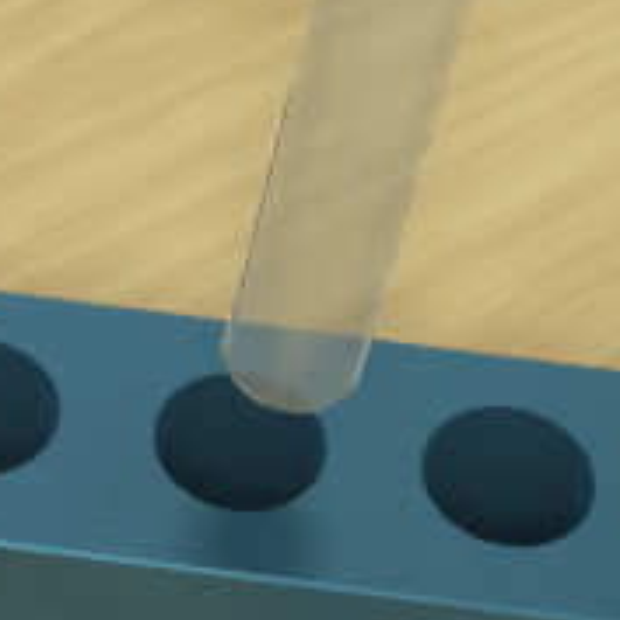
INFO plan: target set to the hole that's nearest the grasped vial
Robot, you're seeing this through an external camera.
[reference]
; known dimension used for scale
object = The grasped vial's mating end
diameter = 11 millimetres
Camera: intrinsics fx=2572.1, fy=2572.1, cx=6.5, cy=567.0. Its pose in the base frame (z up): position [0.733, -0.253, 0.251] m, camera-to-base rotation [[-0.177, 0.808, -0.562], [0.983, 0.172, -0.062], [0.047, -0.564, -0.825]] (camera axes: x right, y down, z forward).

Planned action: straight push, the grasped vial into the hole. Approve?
Not yet. Tilt the grasped vial's rear end 2.5° left and 5.7° to the near side, pivoting on its leading end. Shift the grasped vial 2.6 mm left. Then slide it straight in.
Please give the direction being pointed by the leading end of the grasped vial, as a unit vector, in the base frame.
[0.10, -0.05, -0.99]
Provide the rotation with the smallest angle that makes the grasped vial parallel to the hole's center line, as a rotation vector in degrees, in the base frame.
[3, 6, 0]
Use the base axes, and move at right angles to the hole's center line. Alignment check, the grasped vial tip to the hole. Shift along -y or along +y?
-y
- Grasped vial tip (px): (289, 366)
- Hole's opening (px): (240, 440)
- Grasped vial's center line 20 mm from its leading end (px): (342, 176)
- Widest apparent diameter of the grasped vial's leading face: 126 px
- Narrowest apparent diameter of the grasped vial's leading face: 88 px
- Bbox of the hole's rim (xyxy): [153, 372, 326, 511]
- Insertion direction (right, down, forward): [-0.05, 0.56, 0.82]
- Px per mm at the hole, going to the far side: 9.6
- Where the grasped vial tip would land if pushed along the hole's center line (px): (269, 454)
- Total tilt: 6.2°
